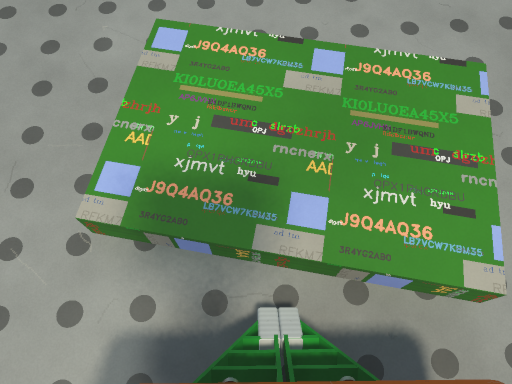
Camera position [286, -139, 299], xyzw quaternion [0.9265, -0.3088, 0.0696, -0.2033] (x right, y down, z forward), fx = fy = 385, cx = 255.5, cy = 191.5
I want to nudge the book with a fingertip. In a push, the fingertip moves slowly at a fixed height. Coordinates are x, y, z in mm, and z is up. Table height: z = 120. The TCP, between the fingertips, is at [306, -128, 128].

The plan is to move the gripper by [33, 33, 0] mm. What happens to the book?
It slides along with almost no turn.
